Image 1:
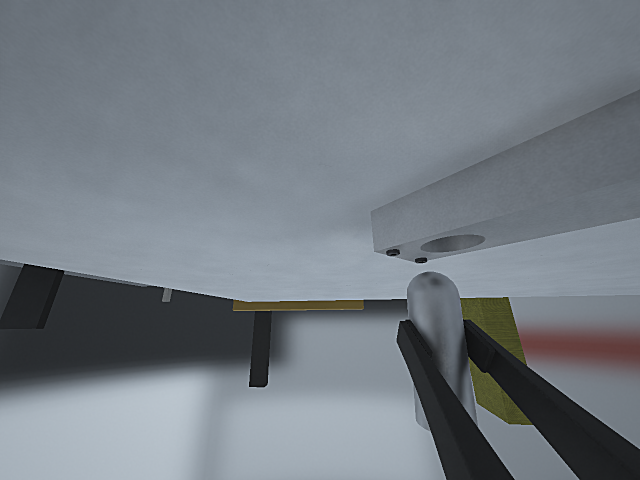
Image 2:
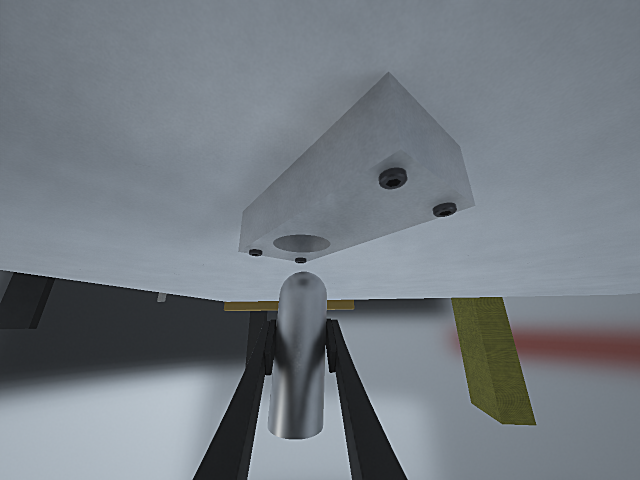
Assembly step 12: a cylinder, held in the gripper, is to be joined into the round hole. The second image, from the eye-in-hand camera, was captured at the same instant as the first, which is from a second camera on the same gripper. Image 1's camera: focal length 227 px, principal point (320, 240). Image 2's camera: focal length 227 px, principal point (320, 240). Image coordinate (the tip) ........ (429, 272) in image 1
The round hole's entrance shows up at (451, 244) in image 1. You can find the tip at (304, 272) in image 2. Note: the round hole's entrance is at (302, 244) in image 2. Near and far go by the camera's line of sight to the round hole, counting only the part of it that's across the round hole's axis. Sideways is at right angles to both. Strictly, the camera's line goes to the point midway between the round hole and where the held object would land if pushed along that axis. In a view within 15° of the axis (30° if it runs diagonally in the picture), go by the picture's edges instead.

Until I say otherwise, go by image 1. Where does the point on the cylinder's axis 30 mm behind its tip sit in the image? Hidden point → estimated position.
(437, 342)
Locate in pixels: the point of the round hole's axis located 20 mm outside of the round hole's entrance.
(462, 297)
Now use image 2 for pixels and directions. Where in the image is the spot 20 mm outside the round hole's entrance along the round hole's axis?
(301, 297)
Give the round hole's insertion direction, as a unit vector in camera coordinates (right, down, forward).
[-0.01, -0.94, 0.33]
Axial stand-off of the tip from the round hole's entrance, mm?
6.8 mm
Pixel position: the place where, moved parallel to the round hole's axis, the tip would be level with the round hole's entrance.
(305, 258)
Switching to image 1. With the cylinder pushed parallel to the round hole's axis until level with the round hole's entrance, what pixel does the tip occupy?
(427, 258)
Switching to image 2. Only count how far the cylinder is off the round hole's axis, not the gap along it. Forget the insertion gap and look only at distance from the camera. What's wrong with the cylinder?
Too far from the camera.
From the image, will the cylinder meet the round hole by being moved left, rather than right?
Yes
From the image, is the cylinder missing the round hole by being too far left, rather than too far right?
No
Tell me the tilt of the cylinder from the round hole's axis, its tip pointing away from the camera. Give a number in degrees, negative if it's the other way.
-2
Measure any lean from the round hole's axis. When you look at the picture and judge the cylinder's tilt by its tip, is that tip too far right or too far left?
The tip is too far right.
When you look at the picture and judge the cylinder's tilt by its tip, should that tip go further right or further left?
The tip should go further left.
